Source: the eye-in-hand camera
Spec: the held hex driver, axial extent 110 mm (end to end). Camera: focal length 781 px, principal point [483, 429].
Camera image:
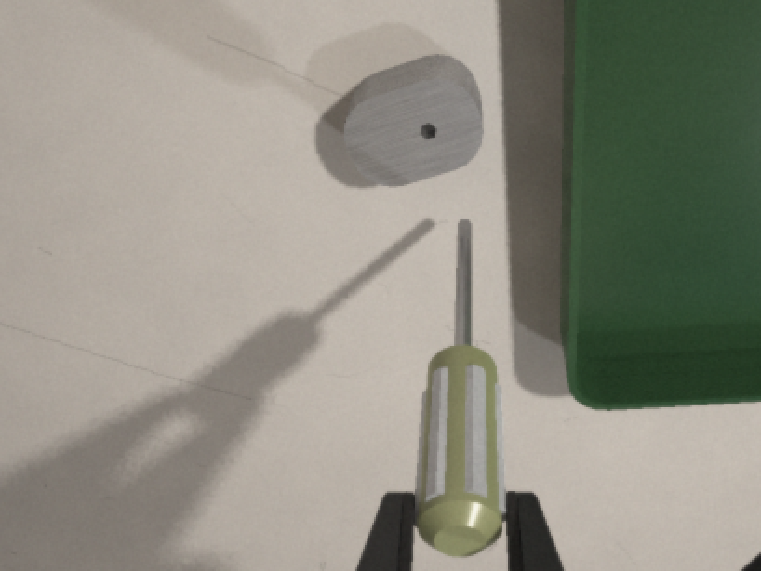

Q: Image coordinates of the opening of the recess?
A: [428, 131]
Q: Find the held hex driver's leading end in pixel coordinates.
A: [464, 224]
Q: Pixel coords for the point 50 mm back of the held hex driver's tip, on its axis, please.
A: [463, 334]
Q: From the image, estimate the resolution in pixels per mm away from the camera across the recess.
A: 3.8
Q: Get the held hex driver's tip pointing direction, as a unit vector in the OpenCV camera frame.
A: [-0.01, -0.70, 0.72]
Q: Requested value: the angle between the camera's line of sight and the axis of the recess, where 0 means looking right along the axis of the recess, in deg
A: 24 degrees
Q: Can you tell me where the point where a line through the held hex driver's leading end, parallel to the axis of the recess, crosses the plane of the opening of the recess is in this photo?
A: [464, 222]
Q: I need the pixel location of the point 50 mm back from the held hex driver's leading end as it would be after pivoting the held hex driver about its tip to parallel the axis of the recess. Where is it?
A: [465, 336]
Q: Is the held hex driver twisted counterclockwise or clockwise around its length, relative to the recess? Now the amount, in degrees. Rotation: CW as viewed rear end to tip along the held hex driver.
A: Unclear from this view: probably between 32 degrees clockwise and 4 degrees clockwise. I'd look again from closer, or from another side.
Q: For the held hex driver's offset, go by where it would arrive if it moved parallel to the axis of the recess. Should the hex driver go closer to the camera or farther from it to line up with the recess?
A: Closer
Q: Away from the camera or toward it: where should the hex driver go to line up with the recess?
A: Toward it
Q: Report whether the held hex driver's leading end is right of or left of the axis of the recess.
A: right
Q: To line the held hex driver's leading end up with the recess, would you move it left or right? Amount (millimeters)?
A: left, 10.3 mm
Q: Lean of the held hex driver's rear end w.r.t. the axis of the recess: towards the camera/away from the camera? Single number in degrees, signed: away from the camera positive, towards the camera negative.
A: -1
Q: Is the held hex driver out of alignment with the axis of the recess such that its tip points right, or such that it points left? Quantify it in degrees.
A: right, 1 degree
